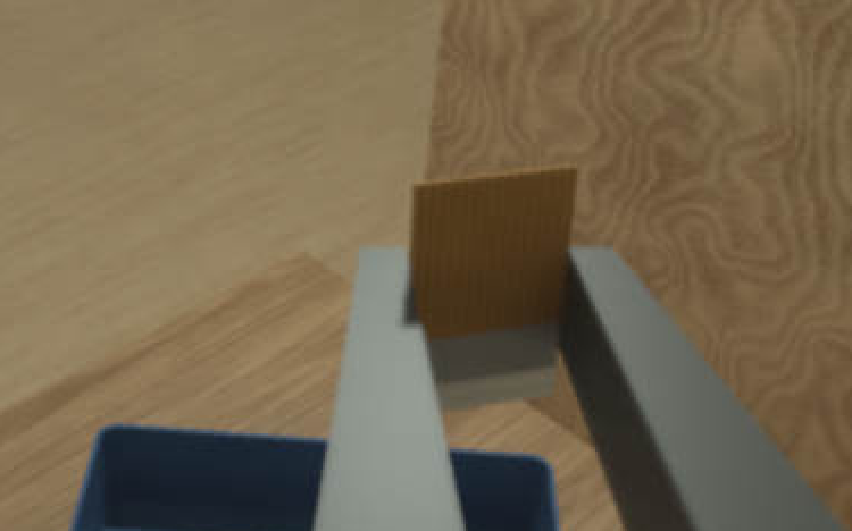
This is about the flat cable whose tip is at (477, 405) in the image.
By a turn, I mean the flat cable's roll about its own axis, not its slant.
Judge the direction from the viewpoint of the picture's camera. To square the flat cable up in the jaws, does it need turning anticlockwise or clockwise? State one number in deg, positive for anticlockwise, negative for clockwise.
-16

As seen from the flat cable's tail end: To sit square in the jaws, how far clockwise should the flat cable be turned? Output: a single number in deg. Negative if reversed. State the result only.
16
